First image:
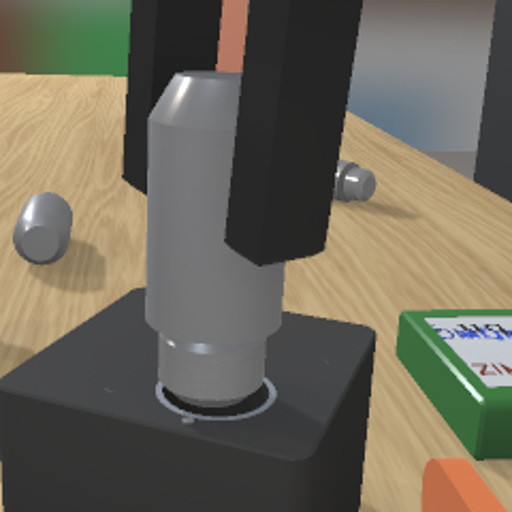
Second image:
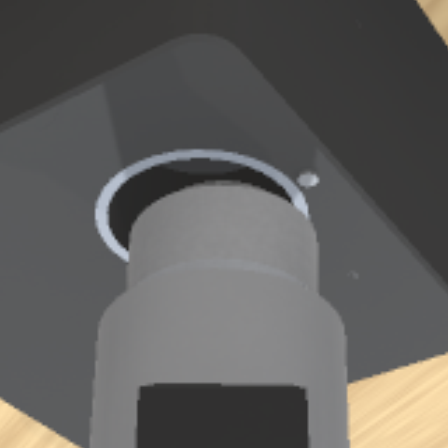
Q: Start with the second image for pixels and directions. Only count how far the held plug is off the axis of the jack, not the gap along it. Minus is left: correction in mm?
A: -2.2 mm
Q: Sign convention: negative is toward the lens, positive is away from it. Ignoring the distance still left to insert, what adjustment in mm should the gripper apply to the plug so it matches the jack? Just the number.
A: 1.5
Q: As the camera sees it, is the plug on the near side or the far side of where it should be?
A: the near side
